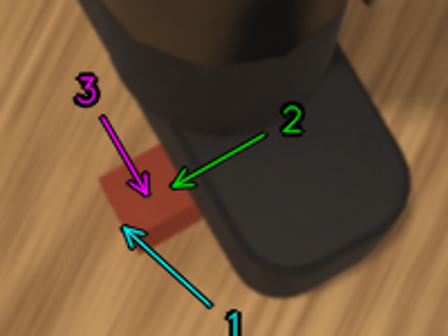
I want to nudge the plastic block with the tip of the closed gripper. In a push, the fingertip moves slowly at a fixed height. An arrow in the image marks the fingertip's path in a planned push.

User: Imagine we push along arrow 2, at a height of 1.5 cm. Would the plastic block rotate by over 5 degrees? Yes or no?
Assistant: No

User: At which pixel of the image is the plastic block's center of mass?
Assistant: (151, 200)

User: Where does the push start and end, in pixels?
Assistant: From (264, 134) to (173, 186)
